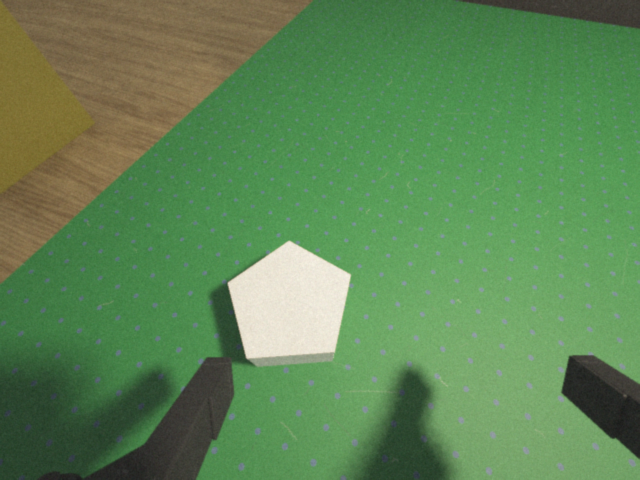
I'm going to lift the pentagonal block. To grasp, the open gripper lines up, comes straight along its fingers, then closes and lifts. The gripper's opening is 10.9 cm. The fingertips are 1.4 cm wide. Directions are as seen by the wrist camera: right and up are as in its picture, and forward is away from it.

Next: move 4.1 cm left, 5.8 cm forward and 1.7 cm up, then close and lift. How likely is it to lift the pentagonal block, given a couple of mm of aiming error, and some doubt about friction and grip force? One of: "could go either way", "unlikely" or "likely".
could go either way
